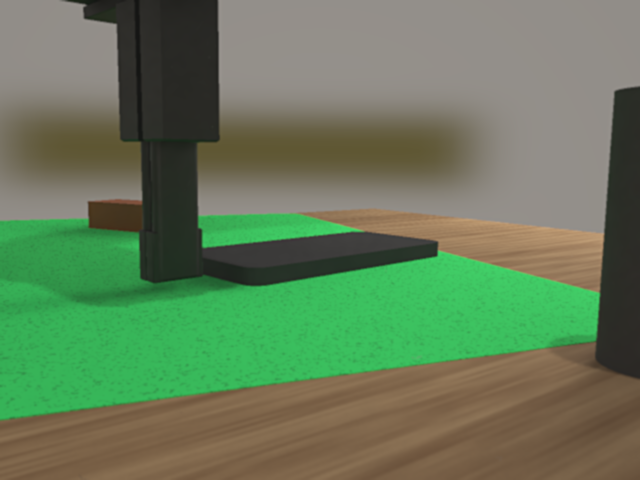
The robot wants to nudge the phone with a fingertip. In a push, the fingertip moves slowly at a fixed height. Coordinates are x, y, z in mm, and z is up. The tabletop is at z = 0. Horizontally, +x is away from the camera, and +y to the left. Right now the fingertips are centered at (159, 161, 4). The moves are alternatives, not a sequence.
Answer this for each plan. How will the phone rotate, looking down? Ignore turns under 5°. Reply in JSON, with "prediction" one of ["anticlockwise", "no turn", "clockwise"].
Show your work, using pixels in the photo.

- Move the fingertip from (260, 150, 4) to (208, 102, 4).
Center of mass: (317, 253)
Path: (228, 244) to (309, 260)
Looking along the push, its line passes 20 mm right of the center of mass.
Pushing on the right turns it counterclockwise.
Answer: {"prediction": "anticlockwise"}

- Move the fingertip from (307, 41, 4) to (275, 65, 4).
Center of mass: (317, 253)
Path: (403, 237) to (370, 243)
The line of the push goes through the center of mass.
That leaves almost no lever to turn it.
Answer: {"prediction": "no turn"}
